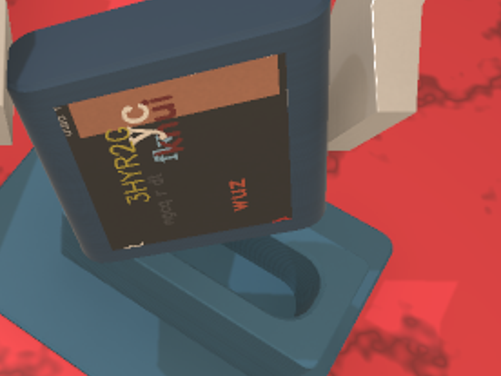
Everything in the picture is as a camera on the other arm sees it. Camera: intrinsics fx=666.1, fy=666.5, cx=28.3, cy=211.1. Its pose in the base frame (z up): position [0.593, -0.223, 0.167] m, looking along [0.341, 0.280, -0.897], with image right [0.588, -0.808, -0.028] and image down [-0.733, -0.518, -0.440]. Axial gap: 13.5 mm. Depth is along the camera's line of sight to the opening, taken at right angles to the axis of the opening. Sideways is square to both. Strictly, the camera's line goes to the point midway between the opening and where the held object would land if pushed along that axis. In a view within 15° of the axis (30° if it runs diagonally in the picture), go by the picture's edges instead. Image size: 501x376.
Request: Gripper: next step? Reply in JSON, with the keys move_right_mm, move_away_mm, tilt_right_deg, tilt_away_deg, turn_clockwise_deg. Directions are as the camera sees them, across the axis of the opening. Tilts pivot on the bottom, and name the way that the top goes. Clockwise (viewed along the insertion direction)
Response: {"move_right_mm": 4.3, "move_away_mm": 5.1, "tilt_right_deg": 21, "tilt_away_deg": -2, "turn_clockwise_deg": 38}
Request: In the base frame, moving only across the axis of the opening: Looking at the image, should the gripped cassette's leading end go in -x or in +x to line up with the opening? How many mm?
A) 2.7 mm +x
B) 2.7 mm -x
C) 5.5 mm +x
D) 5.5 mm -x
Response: C
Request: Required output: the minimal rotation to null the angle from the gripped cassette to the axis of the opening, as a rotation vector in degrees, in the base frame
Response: [21, 1, 0]
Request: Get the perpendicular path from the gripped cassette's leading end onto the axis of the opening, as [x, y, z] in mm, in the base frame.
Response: [5.5, -3.7, 0.0]
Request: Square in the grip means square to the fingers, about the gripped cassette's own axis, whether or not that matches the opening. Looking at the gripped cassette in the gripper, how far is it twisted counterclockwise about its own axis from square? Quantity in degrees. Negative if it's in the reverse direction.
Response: 1.9
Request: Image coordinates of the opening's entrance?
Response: (211, 236)
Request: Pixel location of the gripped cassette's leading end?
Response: (197, 220)
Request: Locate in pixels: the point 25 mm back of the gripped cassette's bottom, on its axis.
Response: (179, 139)
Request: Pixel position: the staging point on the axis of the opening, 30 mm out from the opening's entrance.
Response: (246, 170)
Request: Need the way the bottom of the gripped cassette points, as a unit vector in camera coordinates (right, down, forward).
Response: [0.32, 0.59, 0.74]
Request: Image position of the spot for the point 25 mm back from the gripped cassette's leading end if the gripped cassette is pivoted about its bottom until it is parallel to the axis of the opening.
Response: (225, 158)
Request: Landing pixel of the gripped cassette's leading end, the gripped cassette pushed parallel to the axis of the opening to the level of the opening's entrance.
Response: (185, 245)
